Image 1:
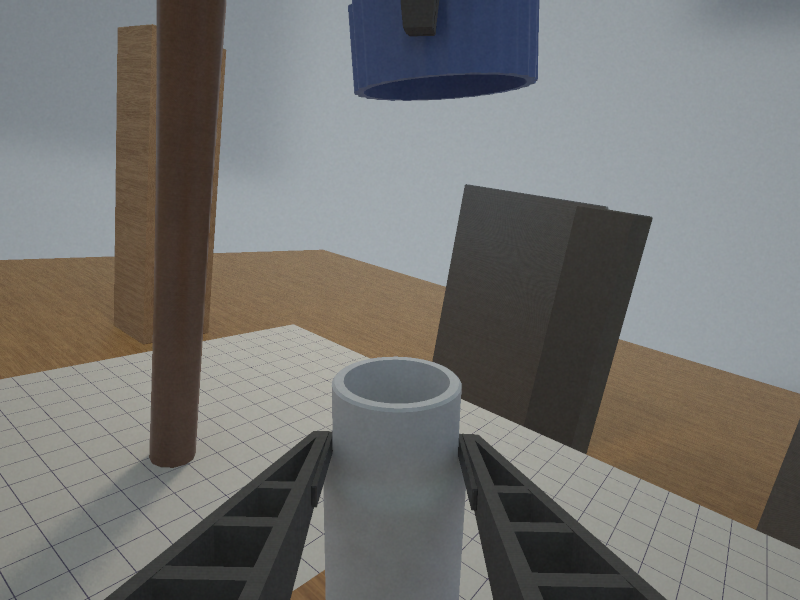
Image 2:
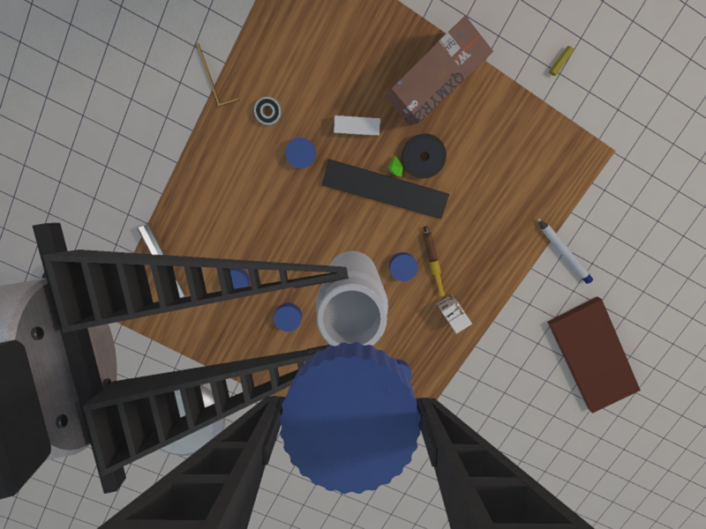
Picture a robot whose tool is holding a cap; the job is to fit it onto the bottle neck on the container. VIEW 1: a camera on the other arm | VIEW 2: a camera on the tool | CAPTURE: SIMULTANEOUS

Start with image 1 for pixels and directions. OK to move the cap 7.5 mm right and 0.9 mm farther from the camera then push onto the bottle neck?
Not yet. That move goes the wrong way. Tilt the cap's rear end 4° right, pivoting on its leading end. Shift the cap 7.5 mm left and 0.9 mm farther from the camera. Then push it straight on.
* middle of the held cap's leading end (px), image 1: [444, 89]
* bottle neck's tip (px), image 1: [396, 379]
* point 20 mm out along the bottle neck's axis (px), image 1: [398, 287]
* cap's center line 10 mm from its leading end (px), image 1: [442, 27]
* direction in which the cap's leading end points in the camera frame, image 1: [0.05, 0.96, 0.27]
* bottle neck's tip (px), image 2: [351, 318]
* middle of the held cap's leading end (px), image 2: [351, 403]
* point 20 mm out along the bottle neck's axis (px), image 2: [351, 333]
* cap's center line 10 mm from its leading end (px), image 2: [350, 419]
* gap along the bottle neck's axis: 57.1 mm
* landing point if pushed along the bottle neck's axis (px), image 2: [352, 337]
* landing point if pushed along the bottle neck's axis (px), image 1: [432, 382]
